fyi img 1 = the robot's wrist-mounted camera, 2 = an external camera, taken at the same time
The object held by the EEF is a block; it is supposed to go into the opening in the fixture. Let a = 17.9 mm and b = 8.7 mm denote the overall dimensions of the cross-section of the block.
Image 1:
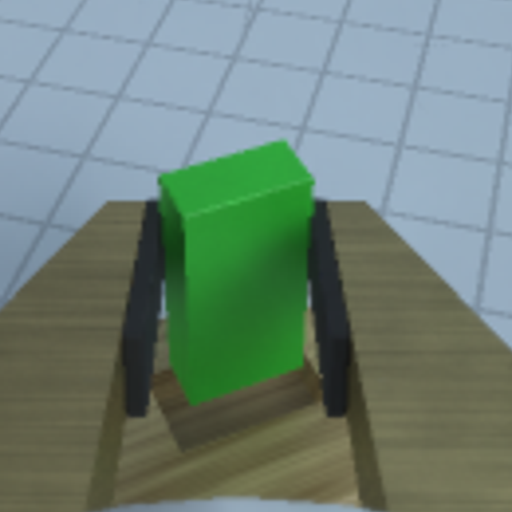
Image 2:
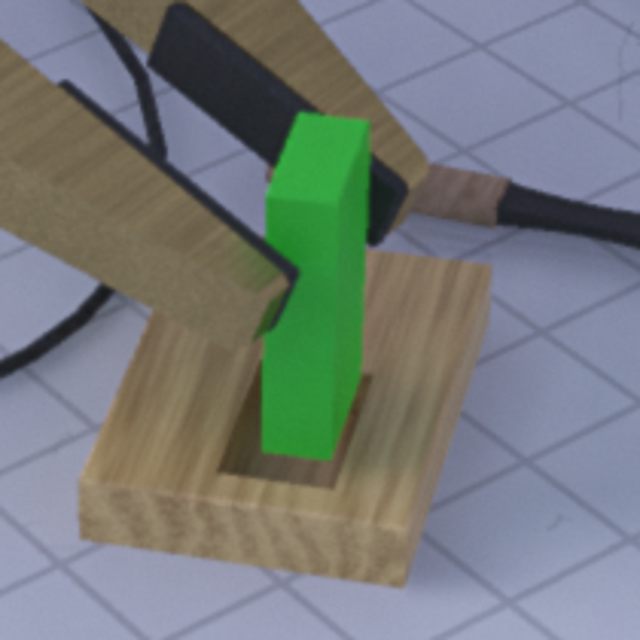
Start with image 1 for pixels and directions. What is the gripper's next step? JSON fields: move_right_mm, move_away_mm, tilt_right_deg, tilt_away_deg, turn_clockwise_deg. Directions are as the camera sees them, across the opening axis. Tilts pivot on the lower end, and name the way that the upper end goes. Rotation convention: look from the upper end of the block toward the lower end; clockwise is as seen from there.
{"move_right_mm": 0.2, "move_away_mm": -2.2, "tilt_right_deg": 0, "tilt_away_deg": 0, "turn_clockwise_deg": 0}
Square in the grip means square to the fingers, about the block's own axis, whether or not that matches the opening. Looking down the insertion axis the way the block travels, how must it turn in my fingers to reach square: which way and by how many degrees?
Clockwise, 24 degrees
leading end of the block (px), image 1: (236, 365)
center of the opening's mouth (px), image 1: (237, 387)
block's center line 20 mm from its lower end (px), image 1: (236, 274)
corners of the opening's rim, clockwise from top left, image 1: (144, 376), (288, 327), (332, 397), (181, 453)
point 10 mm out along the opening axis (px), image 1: (237, 343)
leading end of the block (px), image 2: (312, 414)
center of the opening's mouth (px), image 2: (296, 423)
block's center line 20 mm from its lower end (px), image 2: (315, 283)
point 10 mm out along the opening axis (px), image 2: (297, 359)
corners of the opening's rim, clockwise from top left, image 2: (260, 358), (374, 374), (334, 490), (215, 473)
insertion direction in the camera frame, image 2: [0.07, 0.72, 0.69]
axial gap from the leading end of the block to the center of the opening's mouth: 2.2 mm
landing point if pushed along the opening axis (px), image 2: (311, 428)
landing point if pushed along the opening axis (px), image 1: (236, 375)
